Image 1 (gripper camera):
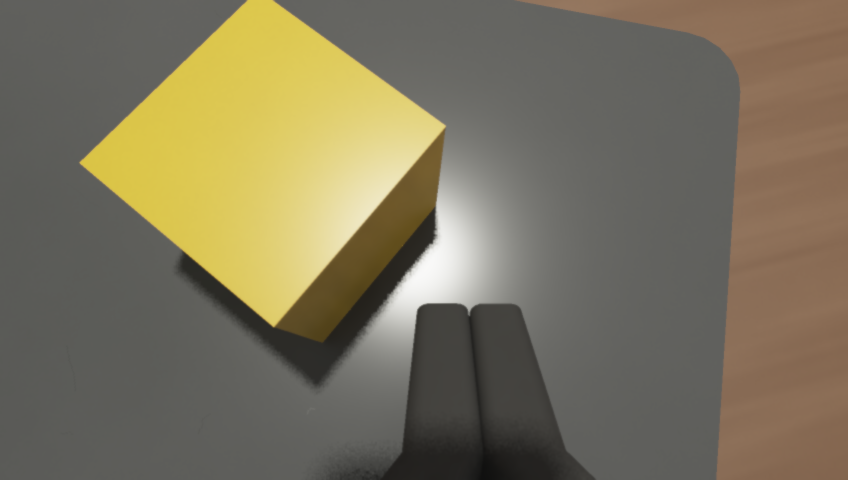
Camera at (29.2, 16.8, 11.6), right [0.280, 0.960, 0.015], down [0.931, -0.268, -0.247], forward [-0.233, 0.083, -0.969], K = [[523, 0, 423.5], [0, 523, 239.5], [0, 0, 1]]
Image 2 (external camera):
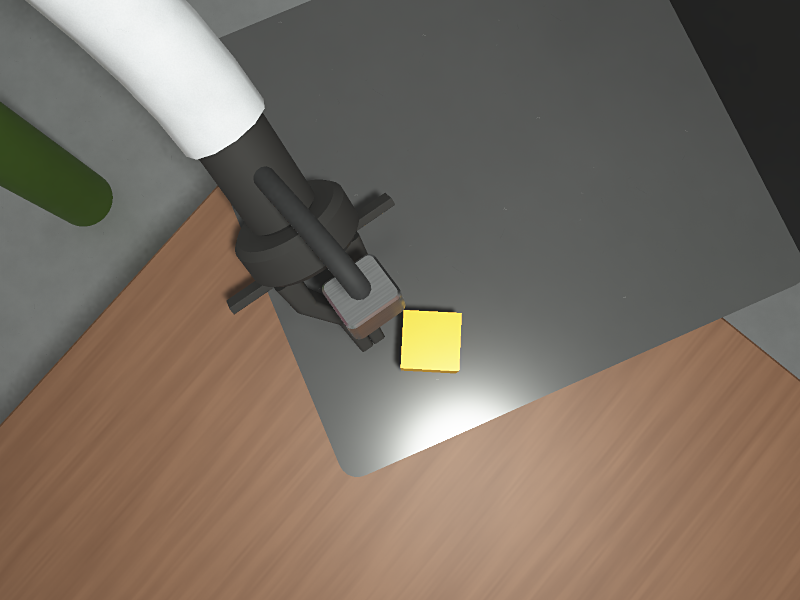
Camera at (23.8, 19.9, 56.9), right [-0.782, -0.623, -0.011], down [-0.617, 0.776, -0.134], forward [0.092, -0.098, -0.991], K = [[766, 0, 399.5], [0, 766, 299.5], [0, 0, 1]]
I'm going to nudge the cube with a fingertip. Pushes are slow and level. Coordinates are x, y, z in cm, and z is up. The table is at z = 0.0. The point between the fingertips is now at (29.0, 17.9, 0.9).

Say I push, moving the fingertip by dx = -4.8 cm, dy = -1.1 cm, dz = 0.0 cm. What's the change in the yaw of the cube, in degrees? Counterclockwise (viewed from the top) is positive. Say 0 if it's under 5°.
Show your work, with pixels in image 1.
The push goes from (465, 347) to (355, 149).
In image 1, it goes mostly up.
The center of mass is at (294, 188). Projected to the push's height, it's at (305, 205).
The push's line passes right of the center of mass.
Pushing up, right of the center of mass, turns it counterclockwise.
Answer: 26

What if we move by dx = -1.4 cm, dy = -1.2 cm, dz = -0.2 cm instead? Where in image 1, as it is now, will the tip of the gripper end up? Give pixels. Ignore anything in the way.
(391, 298)

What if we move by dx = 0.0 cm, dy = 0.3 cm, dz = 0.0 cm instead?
(479, 343)

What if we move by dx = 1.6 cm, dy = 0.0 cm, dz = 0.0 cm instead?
(489, 425)

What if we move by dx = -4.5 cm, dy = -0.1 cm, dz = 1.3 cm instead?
(398, 123)
